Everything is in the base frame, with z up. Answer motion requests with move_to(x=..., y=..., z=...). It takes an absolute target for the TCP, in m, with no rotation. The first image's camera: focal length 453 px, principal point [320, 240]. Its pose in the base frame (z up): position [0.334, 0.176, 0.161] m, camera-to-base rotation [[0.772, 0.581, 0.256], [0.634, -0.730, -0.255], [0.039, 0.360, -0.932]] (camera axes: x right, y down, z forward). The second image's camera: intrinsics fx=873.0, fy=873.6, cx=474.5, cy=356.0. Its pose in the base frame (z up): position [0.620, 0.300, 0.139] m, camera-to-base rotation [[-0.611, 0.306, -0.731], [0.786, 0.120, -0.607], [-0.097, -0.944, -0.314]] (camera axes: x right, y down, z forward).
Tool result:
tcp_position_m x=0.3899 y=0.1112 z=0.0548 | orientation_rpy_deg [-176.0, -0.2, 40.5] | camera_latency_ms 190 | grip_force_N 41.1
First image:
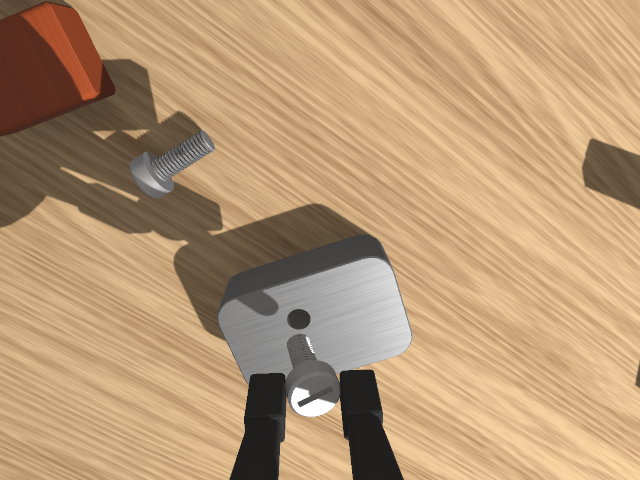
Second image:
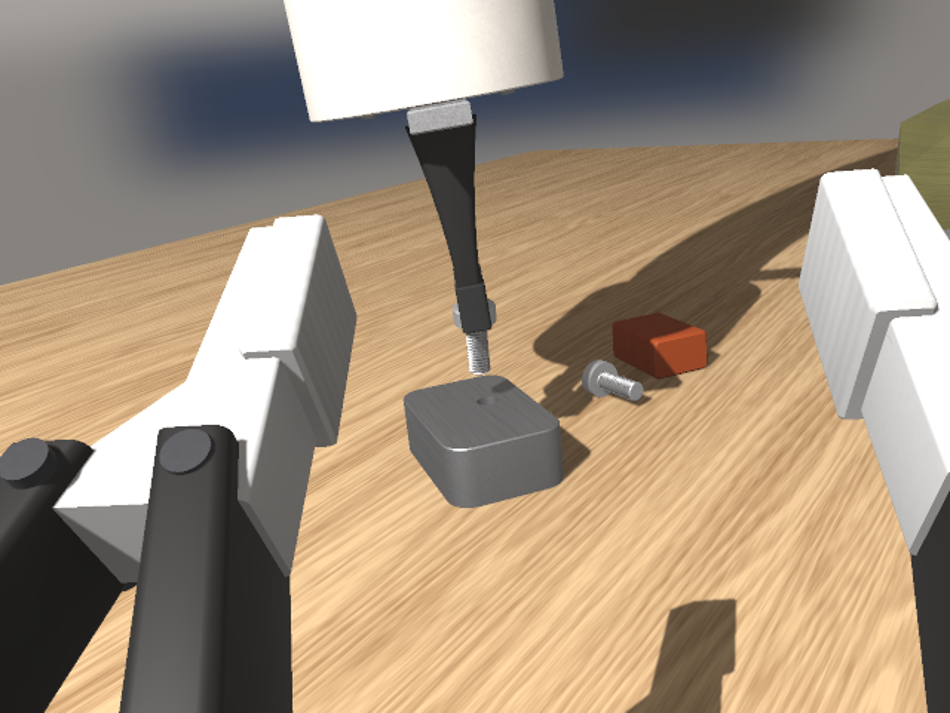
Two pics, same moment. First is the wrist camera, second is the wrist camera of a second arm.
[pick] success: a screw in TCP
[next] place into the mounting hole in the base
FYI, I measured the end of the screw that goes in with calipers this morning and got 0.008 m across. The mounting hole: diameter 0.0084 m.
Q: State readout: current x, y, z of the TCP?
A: x=0.3899 y=0.1112 z=0.0548
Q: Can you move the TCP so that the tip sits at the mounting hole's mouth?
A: move_to(x=0.3889, y=0.1126, z=0.0425)
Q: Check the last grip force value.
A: 41.1 N
